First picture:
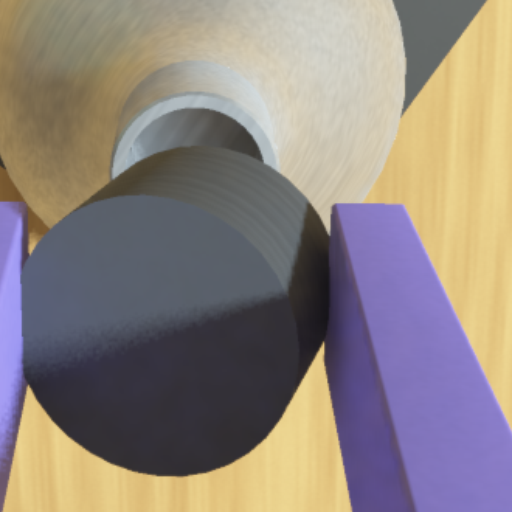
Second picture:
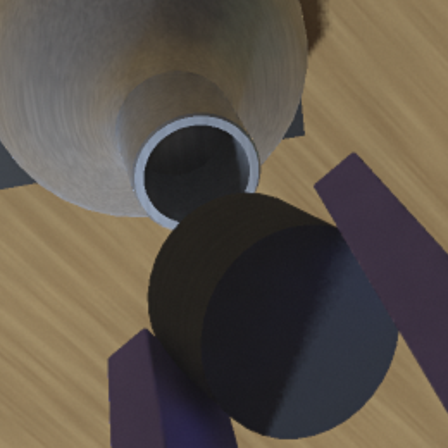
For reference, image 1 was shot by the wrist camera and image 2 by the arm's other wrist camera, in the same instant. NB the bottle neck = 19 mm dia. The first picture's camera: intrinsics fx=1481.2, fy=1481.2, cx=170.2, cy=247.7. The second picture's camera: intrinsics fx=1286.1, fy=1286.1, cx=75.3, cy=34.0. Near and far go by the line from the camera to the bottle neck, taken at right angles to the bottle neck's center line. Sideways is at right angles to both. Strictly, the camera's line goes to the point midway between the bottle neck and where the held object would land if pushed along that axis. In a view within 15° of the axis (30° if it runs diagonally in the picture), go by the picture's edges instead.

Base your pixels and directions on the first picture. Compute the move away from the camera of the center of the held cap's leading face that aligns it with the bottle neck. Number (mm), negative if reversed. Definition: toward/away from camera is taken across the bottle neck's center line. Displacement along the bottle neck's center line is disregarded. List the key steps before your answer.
The first picture: leading end at (207, 274), bottle neck at (194, 176)
The second picture: leading end at (239, 289), bottle neck at (196, 175)
Let g be the gap along the axis, d the offset away from the first picture's camera, and s the offset to the right in the first picture
s ≈ 1.1 mm
In the first picture it looks 8.7 mm out along the axis: 0.26 g + 0.97 d - 0.01 s = 8.7
In the second picture it looks 14.5 mm out along the axis: 0.44 g - 0.85 d + 0.3 s = 14.5
Solving: g = 32.6 mm, d = 0.2 mm
Answer: -0.2

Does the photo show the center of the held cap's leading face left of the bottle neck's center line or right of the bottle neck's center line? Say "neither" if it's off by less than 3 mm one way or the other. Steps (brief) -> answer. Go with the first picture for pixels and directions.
Leading end at (207, 274), bottle neck at (194, 176)
Gap along the axis ≈ 32.8 mm
Pushed straight on, it lands at (204, 179)
Its miss has a component of 9.8 px right
Scale that way ≈ 9.07 px/mm
Offset = 9.8 / 9.07 = 1.1 mm
Answer: neither

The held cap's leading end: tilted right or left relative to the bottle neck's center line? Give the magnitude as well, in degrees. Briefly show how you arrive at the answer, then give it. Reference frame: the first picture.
Leading end at (207, 274)
10 mm back along its center line: (175, 312)
If it were straight, that would be at (209, 313)
The difference has a component of 33.8 px left
At about 12.07 px/mm, that's 33.8 / 12.07 = 2.8 mm
Its back end leans asin(2.8 / 10) = 16° that way, so its leading end points right
Answer: 16° right
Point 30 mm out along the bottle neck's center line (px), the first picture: (195, 261)
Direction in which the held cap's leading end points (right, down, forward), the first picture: [0.29, -0.30, 0.91]
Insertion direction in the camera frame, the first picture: [0.01, -0.30, 0.95]
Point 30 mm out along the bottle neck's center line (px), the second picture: (242, 273)
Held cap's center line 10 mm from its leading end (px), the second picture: (276, 314)
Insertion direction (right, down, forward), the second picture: [-0.10, -0.30, 0.95]
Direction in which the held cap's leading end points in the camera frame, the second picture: [-0.29, -0.10, 0.95]
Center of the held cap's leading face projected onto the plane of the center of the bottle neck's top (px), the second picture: (190, 178)
